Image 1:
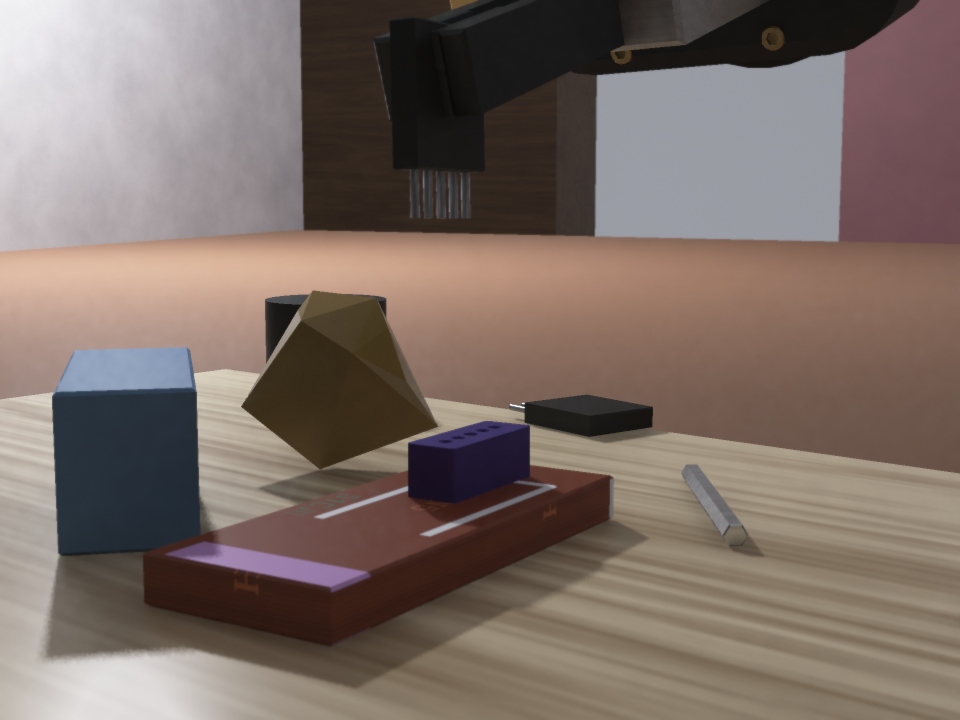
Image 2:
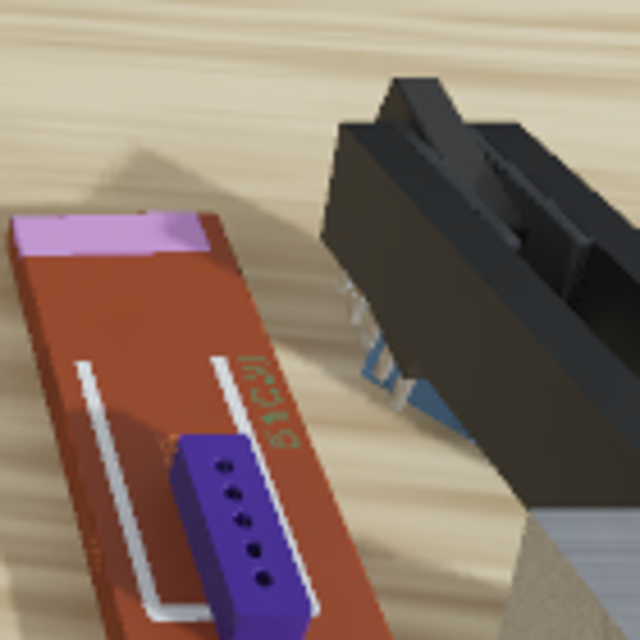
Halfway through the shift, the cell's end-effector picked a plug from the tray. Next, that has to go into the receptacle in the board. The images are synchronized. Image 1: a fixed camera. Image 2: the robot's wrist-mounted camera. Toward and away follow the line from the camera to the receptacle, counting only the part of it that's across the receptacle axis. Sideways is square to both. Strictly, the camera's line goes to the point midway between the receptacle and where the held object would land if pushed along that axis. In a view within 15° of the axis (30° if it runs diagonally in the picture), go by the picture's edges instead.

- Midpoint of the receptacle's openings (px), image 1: [471, 434]
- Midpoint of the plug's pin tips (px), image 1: [441, 218]
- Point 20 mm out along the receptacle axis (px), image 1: [470, 303]
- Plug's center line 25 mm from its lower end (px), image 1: [437, 52]
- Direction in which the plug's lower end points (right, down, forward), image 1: [0.02, 1.00, 0.08]
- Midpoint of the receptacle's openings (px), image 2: [242, 519]
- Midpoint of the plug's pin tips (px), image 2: [366, 345]
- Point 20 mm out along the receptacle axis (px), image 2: [277, 412]
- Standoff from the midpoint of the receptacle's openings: 33 mm
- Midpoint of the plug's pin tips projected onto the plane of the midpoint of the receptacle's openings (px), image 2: [300, 528]
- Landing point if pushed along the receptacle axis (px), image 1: [442, 428]

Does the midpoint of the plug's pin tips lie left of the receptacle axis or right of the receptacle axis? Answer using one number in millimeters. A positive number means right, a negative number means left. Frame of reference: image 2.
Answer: 6

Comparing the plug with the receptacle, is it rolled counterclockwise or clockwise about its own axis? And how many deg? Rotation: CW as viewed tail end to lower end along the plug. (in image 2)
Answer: 0°

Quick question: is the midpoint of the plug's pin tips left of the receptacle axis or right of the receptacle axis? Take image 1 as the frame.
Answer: Left

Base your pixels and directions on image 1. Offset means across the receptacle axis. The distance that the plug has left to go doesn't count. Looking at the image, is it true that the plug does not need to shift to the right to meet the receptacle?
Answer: No
